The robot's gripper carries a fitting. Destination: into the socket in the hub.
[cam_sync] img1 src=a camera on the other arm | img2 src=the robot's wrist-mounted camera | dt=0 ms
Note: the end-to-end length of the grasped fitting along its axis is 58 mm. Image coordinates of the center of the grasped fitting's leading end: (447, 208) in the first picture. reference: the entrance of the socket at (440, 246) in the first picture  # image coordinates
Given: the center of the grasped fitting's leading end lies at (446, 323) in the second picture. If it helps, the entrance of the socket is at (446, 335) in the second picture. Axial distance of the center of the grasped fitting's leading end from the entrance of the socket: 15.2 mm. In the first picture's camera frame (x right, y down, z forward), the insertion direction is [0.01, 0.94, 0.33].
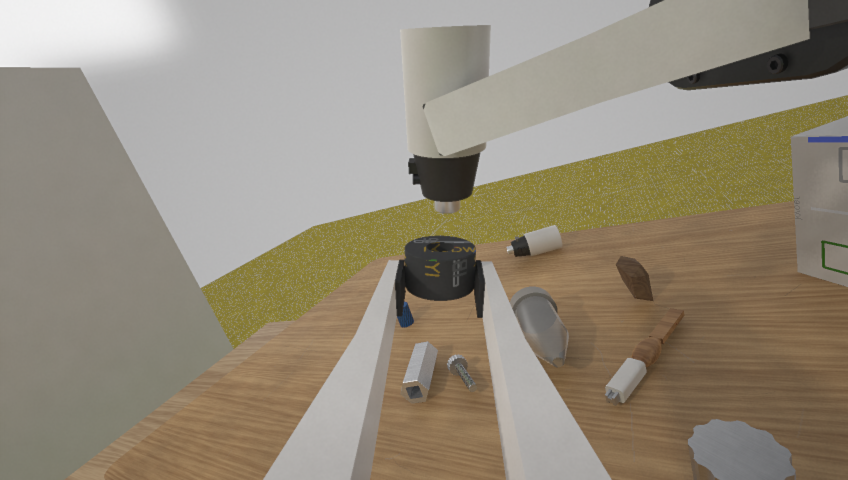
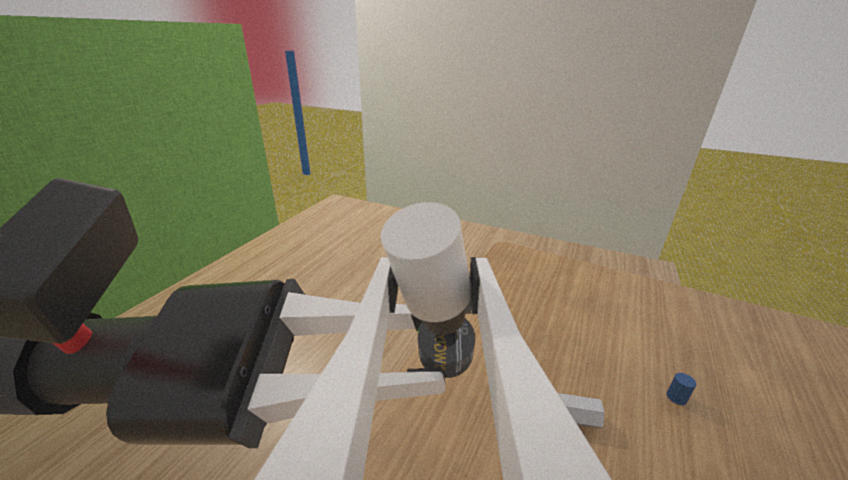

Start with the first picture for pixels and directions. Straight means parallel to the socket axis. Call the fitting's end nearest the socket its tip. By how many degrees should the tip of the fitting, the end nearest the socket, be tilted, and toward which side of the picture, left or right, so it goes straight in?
2° to the left
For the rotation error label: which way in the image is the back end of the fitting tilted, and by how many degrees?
Left, 2°
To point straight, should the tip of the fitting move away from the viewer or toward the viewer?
toward
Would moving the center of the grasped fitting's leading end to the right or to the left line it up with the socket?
left
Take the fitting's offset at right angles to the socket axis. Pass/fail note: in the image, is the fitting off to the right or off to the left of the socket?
Off to the right
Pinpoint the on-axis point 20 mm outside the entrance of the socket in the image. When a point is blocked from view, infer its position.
(440, 195)
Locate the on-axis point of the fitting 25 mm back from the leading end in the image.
(446, 140)
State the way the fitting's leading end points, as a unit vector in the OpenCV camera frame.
[0.04, 0.88, 0.48]
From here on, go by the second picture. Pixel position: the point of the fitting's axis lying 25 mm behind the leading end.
(436, 289)
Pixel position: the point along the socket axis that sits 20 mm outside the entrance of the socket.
(447, 313)
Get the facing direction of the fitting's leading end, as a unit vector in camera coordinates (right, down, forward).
[0.19, 0.69, 0.69]
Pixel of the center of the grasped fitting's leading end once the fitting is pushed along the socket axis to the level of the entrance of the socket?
(445, 340)
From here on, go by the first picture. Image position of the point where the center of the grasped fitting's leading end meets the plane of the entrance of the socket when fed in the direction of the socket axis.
(446, 246)
